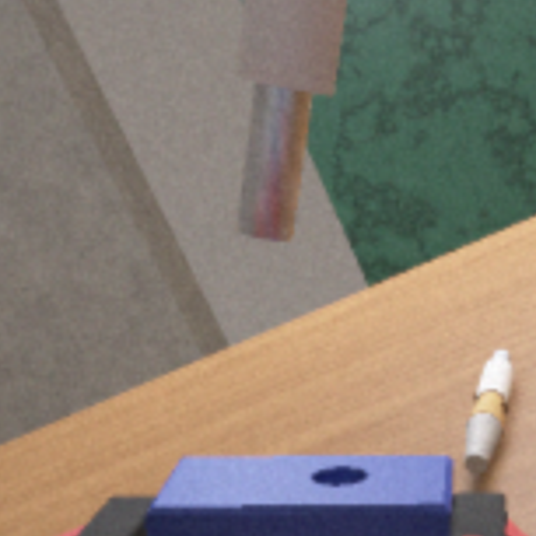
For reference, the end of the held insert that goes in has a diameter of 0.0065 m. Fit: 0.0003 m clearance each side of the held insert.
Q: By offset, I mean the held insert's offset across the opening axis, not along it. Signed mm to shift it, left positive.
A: -7.1 mm
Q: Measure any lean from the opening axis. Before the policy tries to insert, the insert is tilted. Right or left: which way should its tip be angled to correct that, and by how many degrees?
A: Right, 11 degrees
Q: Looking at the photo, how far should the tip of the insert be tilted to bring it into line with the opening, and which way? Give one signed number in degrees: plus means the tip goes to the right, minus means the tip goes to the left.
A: 11°
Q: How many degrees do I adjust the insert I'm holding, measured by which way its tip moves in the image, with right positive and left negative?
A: 11°
